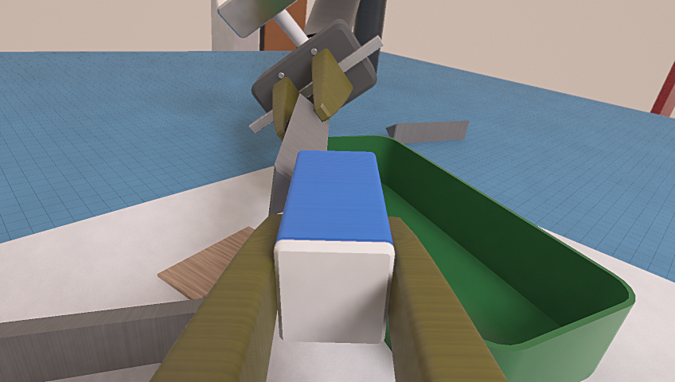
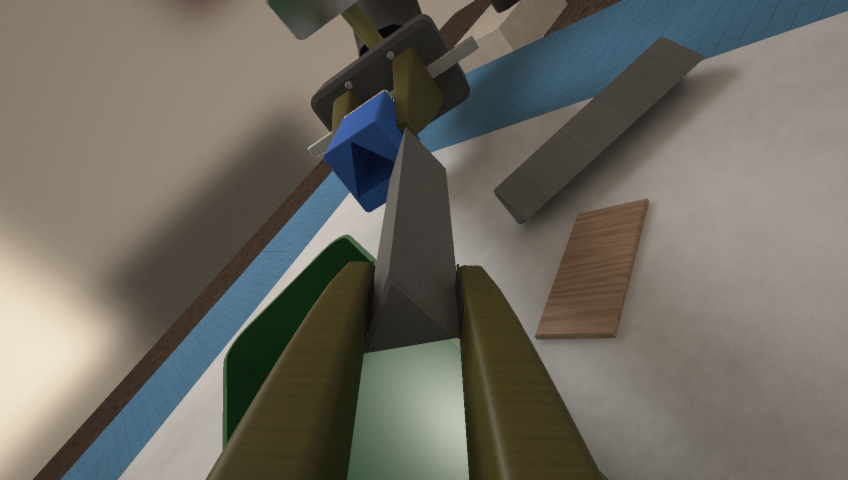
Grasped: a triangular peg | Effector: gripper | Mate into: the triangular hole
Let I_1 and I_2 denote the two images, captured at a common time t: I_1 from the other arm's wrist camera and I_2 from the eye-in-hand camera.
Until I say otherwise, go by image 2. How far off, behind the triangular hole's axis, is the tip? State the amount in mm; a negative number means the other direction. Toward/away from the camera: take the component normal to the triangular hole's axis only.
-9.9

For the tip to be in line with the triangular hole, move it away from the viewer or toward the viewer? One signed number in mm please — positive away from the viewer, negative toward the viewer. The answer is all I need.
9.9

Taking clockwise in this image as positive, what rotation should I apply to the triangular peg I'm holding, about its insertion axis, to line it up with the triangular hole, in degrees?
-21°

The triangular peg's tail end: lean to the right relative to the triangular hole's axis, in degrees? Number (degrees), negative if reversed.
0

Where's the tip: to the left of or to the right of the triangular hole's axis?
right

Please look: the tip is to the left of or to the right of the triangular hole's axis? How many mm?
17.5 mm right
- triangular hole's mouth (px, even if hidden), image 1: (335,190)
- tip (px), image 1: (288,195)
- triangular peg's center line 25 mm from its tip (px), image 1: (294,169)
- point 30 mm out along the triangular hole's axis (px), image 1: (336,159)
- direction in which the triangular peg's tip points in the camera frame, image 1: [-0.01, 0.47, -0.88]
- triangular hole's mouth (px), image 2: (371,169)
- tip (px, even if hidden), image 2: (413,158)
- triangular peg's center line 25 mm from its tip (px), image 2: (412,180)
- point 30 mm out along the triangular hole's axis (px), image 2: (364,197)
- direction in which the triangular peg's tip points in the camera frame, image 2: [0.01, -0.49, 0.87]
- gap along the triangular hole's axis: 3.4 mm
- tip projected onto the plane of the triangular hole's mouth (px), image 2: (414,155)
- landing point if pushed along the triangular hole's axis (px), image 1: (287,199)

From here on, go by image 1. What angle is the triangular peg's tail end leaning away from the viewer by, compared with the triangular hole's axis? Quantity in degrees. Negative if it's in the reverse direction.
0

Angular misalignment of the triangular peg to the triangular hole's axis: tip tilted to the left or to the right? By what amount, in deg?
0°

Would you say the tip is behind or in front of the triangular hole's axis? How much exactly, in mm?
7.3 mm behind

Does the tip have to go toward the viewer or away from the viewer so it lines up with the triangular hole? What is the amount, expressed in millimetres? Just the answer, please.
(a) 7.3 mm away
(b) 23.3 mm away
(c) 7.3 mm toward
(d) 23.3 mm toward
c
